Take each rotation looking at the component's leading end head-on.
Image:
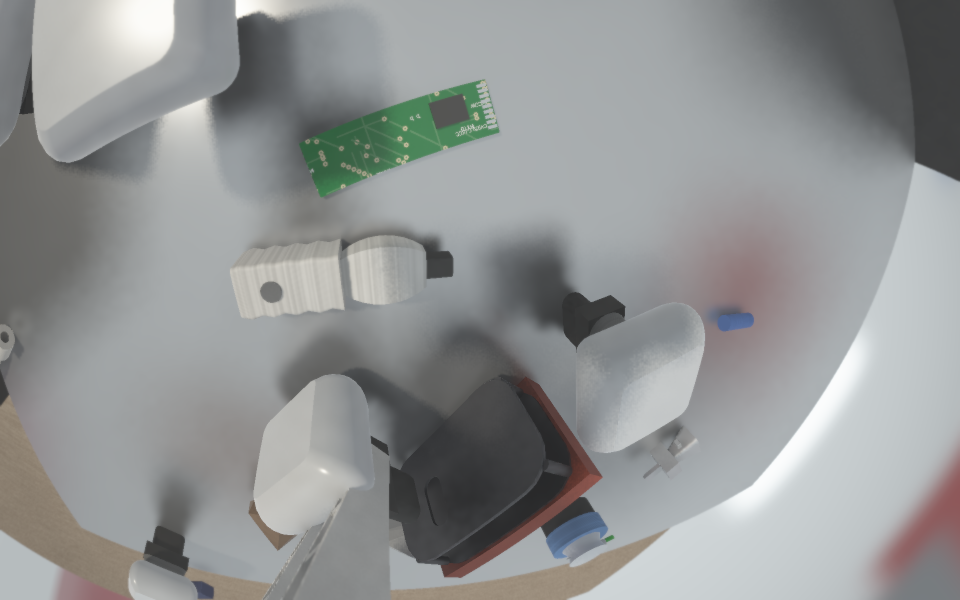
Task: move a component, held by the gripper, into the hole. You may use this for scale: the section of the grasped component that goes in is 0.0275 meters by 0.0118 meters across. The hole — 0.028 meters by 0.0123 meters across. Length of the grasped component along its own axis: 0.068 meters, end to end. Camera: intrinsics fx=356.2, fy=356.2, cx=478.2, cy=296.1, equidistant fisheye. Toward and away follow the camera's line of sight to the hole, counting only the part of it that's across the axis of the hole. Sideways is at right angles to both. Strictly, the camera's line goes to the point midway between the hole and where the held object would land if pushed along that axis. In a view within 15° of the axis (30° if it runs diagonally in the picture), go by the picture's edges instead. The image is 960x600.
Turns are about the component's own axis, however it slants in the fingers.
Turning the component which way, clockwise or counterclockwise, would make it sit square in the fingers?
clockwise

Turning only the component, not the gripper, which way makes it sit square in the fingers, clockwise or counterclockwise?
clockwise
